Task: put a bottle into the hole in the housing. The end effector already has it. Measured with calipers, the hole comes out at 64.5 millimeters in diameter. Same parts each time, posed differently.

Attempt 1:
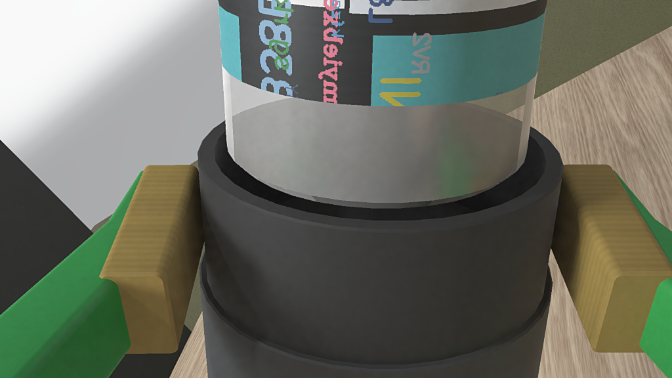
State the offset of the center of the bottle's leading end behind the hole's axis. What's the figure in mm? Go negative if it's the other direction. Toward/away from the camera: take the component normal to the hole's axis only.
-3.3
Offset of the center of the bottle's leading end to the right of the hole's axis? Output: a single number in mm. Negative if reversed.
-0.7
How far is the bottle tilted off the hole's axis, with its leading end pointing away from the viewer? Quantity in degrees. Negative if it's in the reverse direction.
0
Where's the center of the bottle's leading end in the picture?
(375, 147)
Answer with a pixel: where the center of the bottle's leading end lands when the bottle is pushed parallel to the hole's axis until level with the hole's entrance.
(374, 151)
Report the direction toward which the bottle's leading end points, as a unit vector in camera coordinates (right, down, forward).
[-0.01, 0.90, 0.43]

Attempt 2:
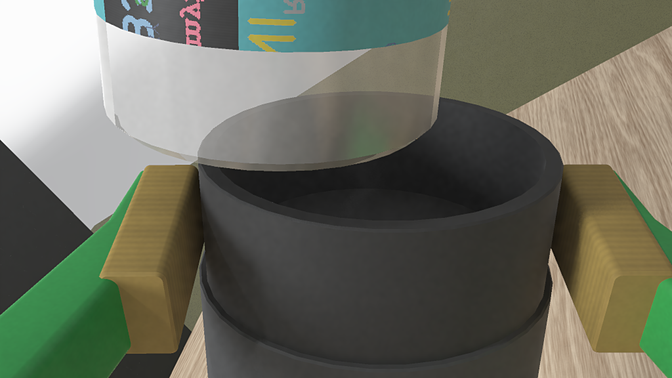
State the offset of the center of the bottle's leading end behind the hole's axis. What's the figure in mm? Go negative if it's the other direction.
-12.4
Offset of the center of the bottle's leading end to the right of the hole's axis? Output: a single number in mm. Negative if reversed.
-19.4
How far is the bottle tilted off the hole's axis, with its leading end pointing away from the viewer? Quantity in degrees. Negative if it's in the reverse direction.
1
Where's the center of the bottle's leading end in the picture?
(274, 108)
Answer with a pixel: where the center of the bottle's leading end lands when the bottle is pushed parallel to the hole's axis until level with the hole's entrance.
(276, 169)
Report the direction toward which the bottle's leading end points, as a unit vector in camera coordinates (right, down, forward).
[-0.05, 0.90, 0.44]

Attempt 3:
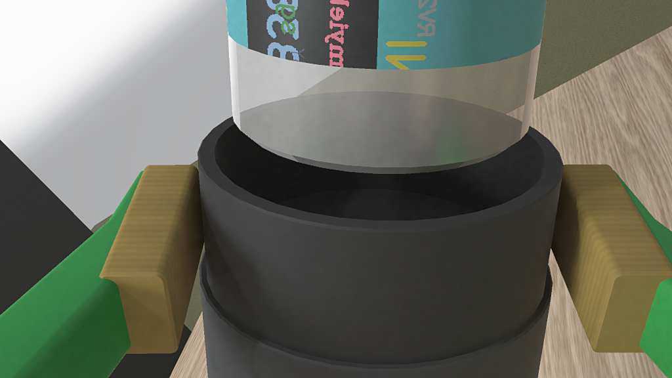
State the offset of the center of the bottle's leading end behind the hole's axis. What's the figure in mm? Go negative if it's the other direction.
0.0
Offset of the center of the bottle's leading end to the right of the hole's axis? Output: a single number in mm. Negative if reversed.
0.0
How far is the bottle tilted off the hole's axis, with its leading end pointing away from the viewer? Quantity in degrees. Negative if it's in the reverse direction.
0
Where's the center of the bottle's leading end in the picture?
(379, 118)
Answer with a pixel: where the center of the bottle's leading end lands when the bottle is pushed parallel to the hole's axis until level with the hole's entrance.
(378, 144)
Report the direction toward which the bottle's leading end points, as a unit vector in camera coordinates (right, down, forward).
[-0.01, 0.90, 0.43]

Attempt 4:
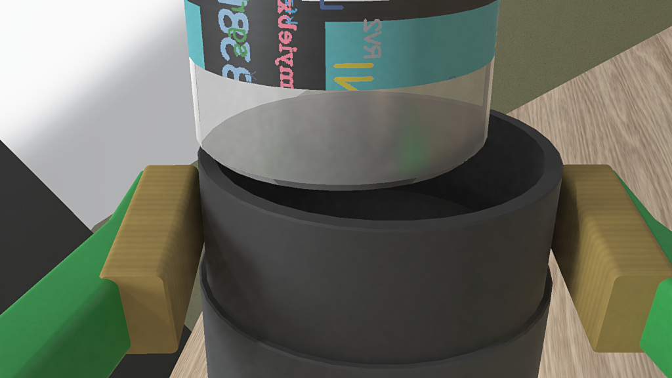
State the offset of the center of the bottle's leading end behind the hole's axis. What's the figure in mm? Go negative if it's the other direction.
1.1
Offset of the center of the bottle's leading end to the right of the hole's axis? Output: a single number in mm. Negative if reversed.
-7.4
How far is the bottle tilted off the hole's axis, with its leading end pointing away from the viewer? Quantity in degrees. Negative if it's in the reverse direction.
0
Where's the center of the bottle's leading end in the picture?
(341, 133)
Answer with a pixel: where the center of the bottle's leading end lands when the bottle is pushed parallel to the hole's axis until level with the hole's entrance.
(341, 141)
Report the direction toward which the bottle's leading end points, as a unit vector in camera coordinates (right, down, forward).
[0.00, 0.90, 0.43]

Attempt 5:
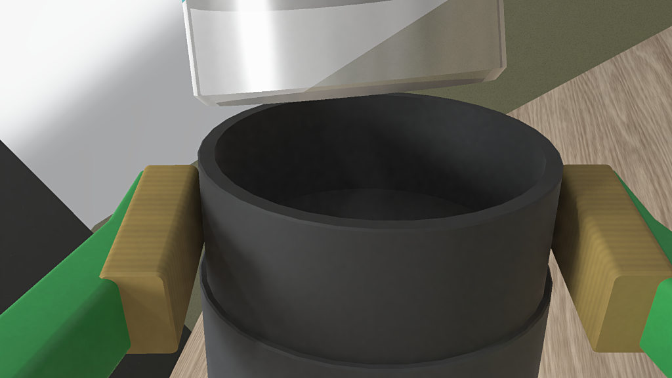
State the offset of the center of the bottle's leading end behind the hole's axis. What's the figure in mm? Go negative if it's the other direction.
-4.9
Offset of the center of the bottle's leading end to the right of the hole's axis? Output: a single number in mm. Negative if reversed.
-5.7
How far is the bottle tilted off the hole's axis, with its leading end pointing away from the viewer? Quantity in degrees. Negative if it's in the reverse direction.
-16
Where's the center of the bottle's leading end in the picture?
(350, 91)
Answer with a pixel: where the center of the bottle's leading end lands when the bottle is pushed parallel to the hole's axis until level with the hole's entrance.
(349, 153)
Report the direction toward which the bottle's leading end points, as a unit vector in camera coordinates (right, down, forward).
[0.09, 0.98, 0.16]

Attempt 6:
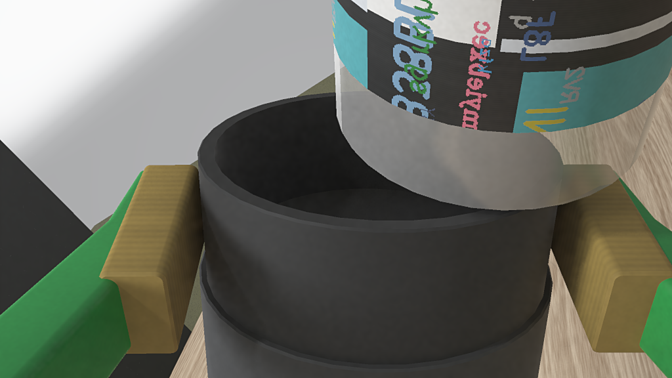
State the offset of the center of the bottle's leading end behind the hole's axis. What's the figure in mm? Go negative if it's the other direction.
-0.6
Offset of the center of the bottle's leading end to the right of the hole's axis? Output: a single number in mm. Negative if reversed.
20.2
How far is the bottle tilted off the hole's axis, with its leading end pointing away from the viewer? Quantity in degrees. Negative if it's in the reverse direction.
19
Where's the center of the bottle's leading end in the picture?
(486, 110)
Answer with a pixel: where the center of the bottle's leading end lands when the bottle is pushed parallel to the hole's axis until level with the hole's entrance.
(481, 152)
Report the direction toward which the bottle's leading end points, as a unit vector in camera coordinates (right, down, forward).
[0.03, 0.72, 0.69]

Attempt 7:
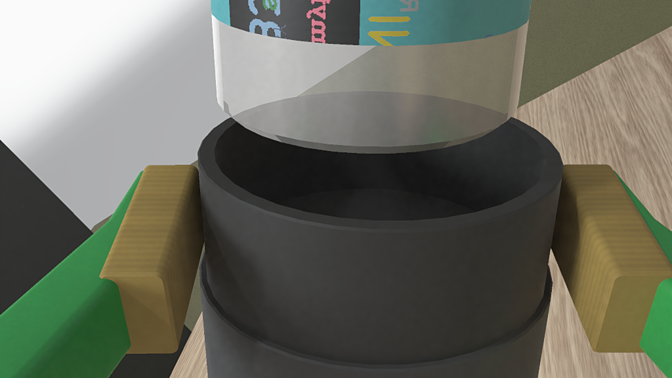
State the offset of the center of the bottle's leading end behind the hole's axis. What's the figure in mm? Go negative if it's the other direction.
-0.3
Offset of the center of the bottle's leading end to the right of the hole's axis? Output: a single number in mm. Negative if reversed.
-2.7
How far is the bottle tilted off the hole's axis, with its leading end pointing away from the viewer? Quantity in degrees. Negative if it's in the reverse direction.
0
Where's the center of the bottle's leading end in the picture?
(366, 101)
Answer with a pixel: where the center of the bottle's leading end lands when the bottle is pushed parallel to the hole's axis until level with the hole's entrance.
(364, 145)
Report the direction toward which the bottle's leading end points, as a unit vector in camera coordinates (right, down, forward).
[-0.01, 0.90, 0.43]

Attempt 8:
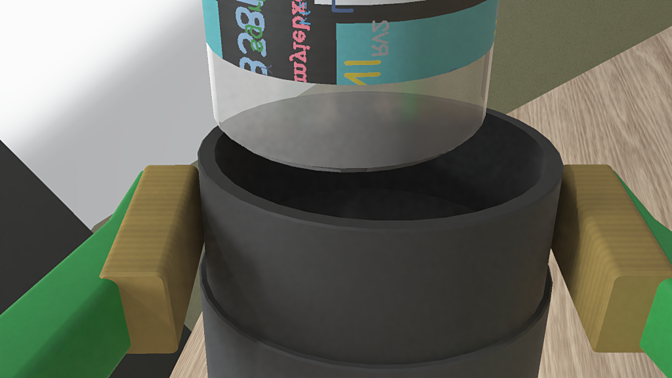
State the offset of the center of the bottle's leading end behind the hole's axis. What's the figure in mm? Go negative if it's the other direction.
12.0
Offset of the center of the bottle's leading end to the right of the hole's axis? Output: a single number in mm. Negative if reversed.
-6.3
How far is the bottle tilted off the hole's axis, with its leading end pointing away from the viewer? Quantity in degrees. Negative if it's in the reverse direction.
6
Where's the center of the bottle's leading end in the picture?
(348, 109)
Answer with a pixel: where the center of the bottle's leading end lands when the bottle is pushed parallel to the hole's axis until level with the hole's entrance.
(348, 123)
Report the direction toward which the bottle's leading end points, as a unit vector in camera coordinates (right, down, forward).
[0.00, 0.85, 0.52]
